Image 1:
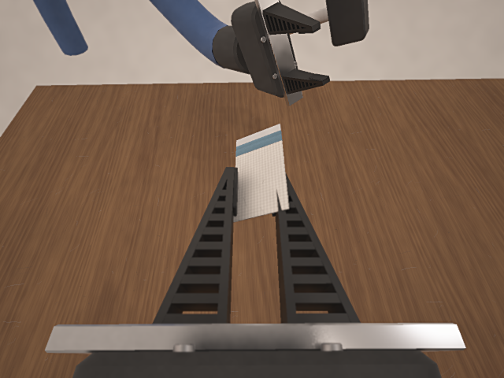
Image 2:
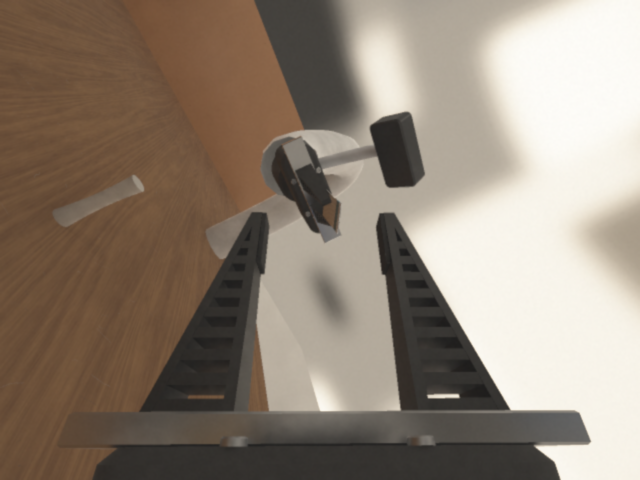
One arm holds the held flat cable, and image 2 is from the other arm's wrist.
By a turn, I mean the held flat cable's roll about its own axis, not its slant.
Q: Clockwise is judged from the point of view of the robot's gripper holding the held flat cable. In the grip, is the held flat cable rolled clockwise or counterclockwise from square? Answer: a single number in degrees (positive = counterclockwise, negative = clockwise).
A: 28
